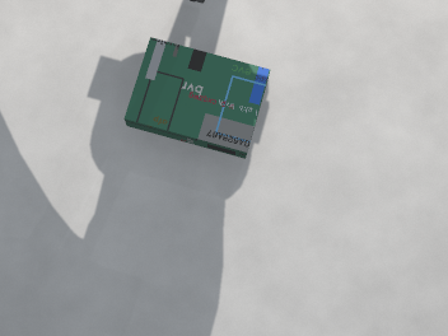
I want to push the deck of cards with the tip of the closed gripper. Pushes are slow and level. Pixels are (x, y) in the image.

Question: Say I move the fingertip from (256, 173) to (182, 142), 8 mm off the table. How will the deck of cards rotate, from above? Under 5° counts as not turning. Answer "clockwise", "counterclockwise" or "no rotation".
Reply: no rotation
